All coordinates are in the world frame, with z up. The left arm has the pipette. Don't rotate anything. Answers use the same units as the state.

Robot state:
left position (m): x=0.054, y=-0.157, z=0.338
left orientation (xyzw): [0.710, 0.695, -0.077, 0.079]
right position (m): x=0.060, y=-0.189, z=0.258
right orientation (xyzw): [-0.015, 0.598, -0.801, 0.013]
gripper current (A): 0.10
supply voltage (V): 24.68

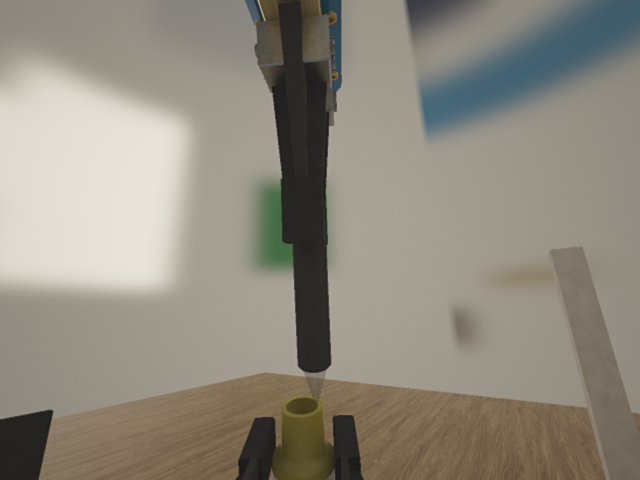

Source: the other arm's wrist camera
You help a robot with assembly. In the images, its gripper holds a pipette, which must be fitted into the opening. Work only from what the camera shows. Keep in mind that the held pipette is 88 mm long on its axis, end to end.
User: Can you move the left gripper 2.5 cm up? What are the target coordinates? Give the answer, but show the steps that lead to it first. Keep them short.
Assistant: Now at x=0.054, y=-0.157, z=0.338
Move by x=0.000, y=0.000, z=0.025
x: 0.054 + 0.000 = 0.054
y: -0.157 + 0.000 = -0.157
z: 0.338 + 0.025 = 0.363
Answer: x=0.054, y=-0.157, z=0.363
